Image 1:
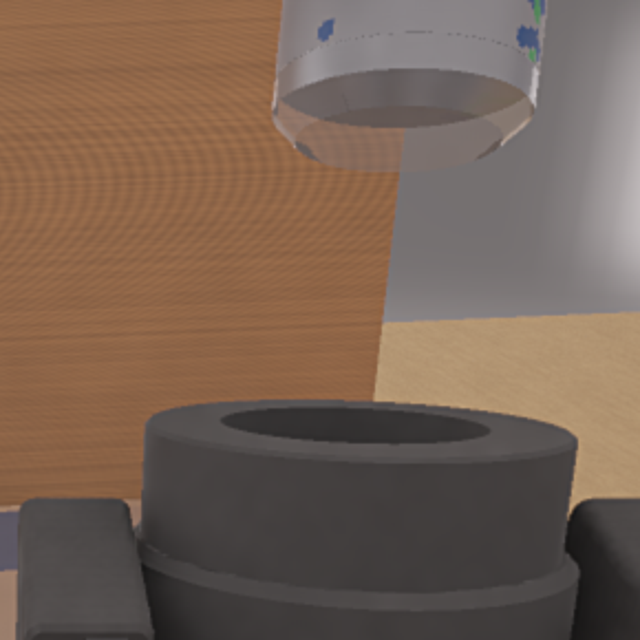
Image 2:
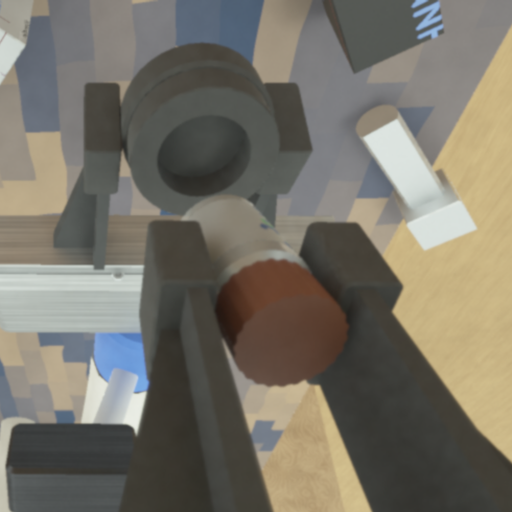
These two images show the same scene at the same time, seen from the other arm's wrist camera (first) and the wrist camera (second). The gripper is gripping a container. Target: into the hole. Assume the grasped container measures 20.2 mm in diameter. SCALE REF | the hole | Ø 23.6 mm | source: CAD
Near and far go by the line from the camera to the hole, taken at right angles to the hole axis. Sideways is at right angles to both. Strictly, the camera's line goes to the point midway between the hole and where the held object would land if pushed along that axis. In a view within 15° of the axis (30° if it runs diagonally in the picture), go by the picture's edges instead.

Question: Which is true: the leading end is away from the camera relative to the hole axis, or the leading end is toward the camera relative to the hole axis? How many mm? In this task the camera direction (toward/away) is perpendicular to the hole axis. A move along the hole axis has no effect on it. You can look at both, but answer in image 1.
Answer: Toward, 4.9 mm
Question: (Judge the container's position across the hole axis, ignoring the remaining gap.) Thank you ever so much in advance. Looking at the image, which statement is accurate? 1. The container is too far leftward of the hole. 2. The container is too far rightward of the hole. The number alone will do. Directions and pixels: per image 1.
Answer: 2
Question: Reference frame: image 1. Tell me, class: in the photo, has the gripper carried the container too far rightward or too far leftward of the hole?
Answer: It has carried it too far rightward.
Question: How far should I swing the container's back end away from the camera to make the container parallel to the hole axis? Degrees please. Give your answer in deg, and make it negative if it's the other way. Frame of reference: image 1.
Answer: -14
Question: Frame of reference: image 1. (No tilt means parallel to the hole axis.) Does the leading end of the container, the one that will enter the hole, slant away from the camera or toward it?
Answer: toward
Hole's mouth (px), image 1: (351, 423)
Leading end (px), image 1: (395, 141)
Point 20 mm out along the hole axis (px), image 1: (372, 192)
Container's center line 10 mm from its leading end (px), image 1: (409, 16)
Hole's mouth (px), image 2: (203, 158)
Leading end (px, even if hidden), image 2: (216, 232)
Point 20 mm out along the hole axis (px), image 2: (217, 204)
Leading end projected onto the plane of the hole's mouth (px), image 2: (200, 175)
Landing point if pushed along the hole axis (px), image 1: (368, 432)
